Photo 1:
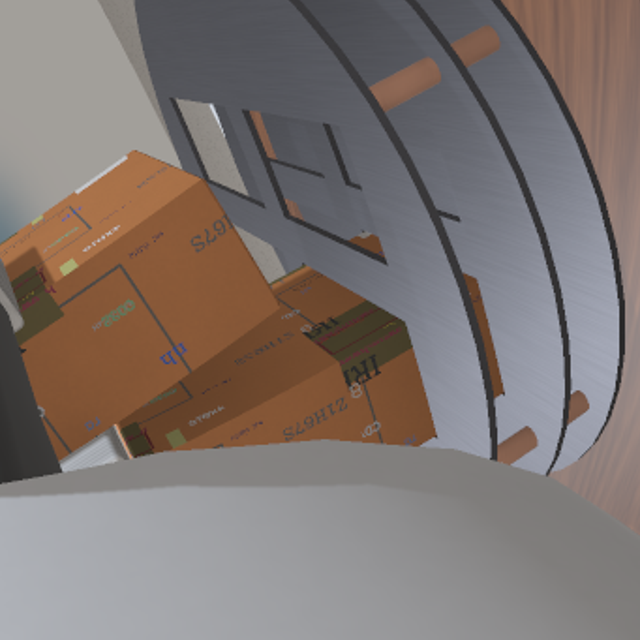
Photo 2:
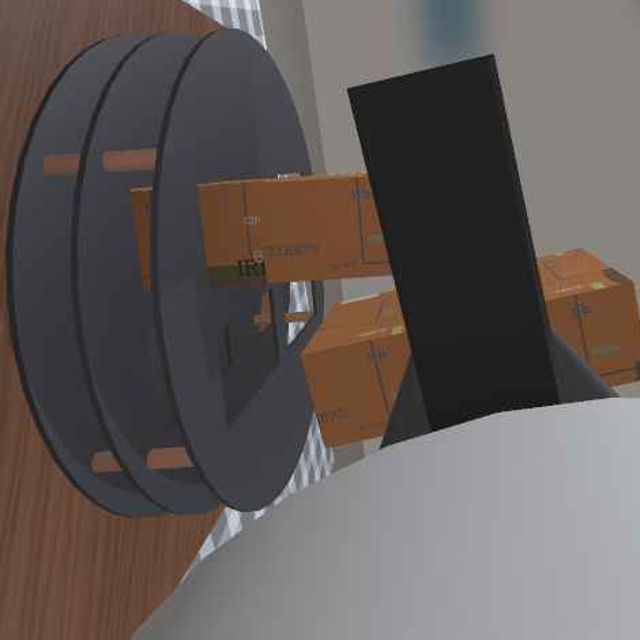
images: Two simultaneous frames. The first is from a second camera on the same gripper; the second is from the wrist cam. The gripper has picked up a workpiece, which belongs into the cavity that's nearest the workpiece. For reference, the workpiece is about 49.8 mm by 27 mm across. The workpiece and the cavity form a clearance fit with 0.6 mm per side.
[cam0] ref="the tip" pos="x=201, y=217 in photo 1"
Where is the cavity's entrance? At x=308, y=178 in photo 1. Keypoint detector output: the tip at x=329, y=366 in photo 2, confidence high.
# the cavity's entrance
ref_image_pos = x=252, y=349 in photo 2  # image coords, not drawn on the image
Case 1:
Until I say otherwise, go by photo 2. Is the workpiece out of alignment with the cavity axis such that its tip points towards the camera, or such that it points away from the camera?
Away
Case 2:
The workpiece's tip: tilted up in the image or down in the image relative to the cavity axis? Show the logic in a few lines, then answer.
Tip at x=329, y=366
50 mm back along its center line: x=486, y=331
If it were straight, that would be at x=489, y=356
The difference has a component of 25.0 px up in the image
At about 3.3 px/mm, that's 25.0 / 3.3 = 7.6 mm
Its back end leans asin(7.6 / 50) = 9° that way, so its tip points down in the image
So: Down
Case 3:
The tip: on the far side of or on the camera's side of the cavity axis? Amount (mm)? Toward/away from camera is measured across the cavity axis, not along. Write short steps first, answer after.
Photo 2: tip at x=329, y=366, cavity at x=252, y=349
Photo 1: tip at x=201, y=217, cavity at x=308, y=178
Let g be the gap along the axis, d the offset away from photo 2's camera, and s the offset downward in photo 2
s ≈ 6.6 mm
In photo 2 it looks 22.7 mm out along the axis: 0.94 g + 0.34 d - 0.01 s = 22.7
In photo 1 it looks -2.8 mm across the axis (down is positive): -0.61 d - 0.79 s = -2.8
Solving: g = 25.7 mm, d = -4.0 mm
So: Camera's side, 4.0 mm
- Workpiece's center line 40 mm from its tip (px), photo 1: x=31, y=336
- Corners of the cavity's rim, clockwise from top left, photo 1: x=241, y=109, x=338, y=125, x=388, y=266, x=284, y=217
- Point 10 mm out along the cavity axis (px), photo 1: x=267, y=200
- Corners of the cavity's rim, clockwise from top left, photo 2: x=215, y=333, x=272, y=287, x=280, y=361, x=227, y=430
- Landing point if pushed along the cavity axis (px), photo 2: x=248, y=371
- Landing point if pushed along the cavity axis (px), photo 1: x=312, y=160
